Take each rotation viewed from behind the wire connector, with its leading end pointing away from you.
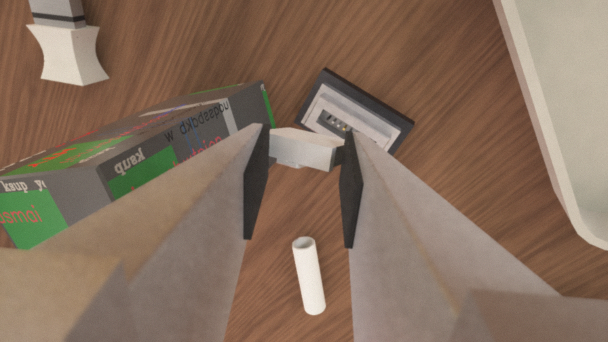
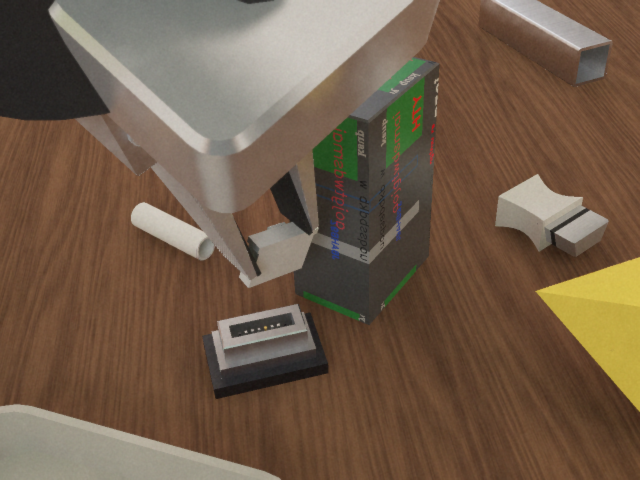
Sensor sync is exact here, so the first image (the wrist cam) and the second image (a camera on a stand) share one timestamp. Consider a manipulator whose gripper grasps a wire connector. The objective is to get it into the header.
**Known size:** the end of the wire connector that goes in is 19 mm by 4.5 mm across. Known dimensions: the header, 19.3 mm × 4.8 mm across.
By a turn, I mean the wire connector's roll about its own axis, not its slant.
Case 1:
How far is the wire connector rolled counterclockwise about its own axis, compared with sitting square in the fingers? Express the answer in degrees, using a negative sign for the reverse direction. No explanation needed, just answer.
-4
